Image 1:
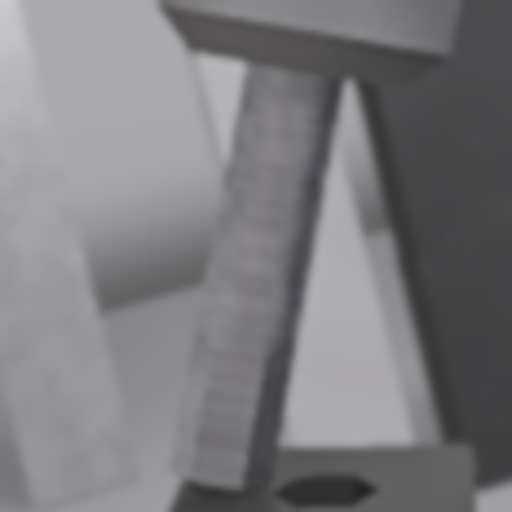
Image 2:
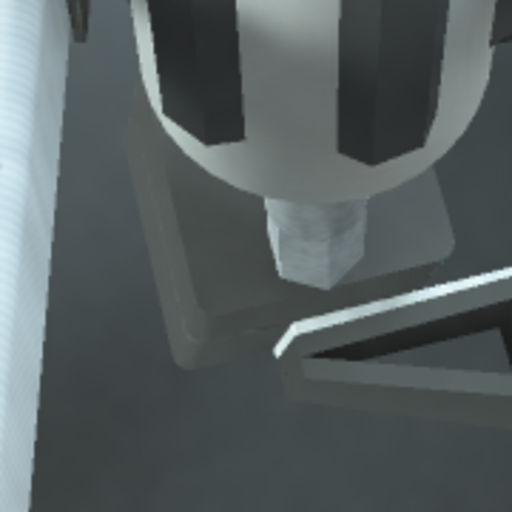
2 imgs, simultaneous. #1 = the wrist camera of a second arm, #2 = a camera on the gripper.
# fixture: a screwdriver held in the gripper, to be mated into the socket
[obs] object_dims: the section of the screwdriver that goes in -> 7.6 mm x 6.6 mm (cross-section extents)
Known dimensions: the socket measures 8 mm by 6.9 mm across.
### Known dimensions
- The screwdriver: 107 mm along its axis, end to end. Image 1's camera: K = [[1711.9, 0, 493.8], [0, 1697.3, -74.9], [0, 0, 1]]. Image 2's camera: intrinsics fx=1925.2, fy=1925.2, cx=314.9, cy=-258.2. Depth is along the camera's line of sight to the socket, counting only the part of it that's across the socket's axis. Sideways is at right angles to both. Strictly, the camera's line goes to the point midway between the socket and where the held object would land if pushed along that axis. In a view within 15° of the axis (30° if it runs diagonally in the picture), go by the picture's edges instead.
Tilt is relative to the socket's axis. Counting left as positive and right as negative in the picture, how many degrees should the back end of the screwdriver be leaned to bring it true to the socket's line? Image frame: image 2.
-11°

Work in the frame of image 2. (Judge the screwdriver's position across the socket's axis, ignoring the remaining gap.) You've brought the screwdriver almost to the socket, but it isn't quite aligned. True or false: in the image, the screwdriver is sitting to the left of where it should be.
False

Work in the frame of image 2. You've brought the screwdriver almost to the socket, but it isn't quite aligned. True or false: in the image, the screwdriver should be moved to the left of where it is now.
True

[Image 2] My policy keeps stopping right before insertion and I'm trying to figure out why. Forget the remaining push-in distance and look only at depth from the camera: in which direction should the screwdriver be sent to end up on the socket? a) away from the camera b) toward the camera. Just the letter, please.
a

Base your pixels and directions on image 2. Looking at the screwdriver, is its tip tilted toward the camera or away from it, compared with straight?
toward
